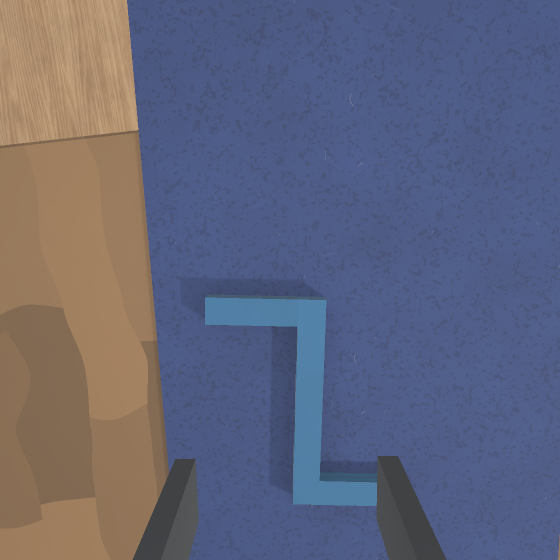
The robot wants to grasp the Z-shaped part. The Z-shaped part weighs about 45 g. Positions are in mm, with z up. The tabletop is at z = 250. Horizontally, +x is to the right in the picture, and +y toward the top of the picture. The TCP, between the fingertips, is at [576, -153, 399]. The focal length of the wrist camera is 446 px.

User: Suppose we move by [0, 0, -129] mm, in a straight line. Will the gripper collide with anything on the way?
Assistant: No
